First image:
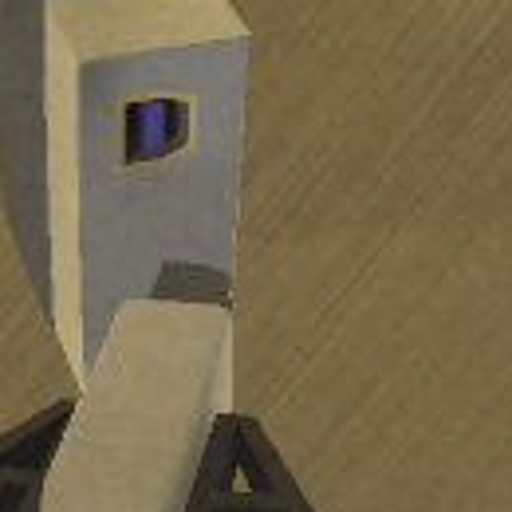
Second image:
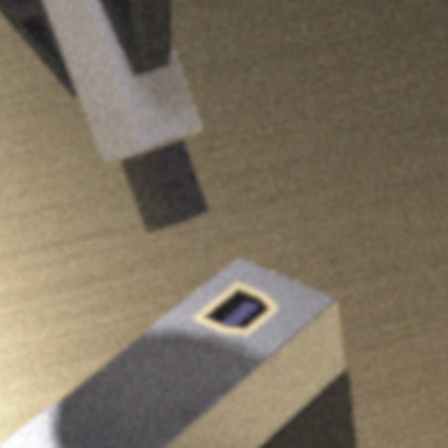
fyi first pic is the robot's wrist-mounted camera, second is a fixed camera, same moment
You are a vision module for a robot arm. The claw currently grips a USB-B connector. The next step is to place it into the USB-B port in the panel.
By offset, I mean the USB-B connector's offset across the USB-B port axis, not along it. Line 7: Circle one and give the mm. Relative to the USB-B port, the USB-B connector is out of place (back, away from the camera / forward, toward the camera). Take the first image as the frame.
Back, away from the camera, 5.3 mm
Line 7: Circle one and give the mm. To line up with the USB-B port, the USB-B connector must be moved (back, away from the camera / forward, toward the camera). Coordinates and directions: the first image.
Forward, toward the camera, 5.3 mm
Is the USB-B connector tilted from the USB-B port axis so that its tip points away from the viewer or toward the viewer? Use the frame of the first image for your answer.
away
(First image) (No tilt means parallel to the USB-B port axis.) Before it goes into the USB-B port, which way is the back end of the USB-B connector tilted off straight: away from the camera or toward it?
The back end is tilted 26° toward the camera.
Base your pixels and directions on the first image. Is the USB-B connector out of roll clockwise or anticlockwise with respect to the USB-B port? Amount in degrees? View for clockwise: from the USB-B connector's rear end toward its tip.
anticlockwise, 1°
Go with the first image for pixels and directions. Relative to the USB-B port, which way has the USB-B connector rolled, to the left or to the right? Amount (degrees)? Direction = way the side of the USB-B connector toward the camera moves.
left, 1°
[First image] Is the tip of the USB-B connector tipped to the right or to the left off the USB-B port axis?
right
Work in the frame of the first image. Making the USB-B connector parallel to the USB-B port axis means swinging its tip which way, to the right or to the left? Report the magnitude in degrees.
left, 22°
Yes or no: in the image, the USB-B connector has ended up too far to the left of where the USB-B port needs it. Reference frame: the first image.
Yes
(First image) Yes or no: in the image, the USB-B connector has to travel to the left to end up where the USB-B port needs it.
No
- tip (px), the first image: (198, 295)
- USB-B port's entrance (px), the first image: (156, 129)
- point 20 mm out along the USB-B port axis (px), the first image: (216, 234)
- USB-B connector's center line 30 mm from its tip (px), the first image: (142, 456)
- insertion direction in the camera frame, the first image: [-0.49, -0.53, 0.69]
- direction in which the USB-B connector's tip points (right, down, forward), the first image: [-0.01, -0.34, 0.94]
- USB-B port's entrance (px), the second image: (239, 311)
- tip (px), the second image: (181, 221)
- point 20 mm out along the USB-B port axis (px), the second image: (224, 211)
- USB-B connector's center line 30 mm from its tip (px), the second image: (112, 33)
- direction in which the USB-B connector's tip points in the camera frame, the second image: [0.31, 0.94, 0.13]
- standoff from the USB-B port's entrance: 21.4 mm
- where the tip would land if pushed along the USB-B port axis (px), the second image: (199, 329)
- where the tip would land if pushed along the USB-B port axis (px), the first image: (136, 179)
